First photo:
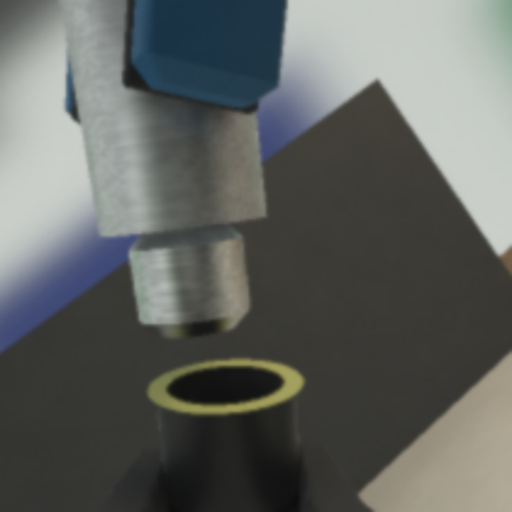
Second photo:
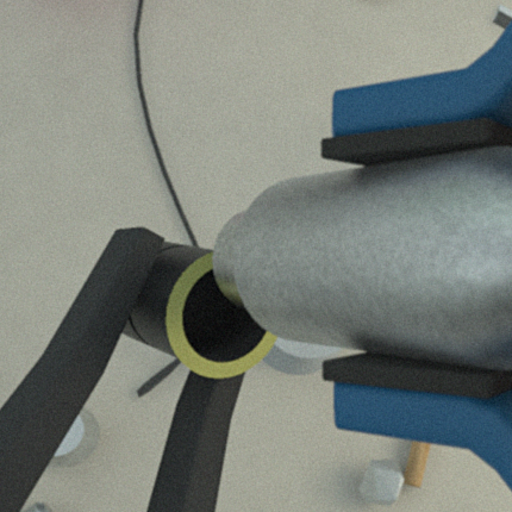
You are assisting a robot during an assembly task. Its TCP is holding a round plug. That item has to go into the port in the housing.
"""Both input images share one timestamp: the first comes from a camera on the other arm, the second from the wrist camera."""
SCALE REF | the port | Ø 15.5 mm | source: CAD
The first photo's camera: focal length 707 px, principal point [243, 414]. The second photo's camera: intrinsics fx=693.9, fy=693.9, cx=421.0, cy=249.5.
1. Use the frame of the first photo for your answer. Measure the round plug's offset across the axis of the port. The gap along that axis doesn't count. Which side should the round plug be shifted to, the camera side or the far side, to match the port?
The camera side, 8.3 mm.

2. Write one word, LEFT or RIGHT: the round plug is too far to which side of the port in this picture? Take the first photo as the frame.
LEFT

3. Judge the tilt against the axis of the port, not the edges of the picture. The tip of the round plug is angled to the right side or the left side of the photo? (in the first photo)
It is angled to the right side.

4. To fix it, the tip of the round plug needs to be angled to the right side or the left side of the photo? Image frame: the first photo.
It needs to be angled to the left side.

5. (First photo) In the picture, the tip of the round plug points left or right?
right

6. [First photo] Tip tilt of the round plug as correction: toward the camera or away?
As correction, the tip should be tilted 5° away from the camera.

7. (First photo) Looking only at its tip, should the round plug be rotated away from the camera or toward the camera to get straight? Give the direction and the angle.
Away from the camera, 5°
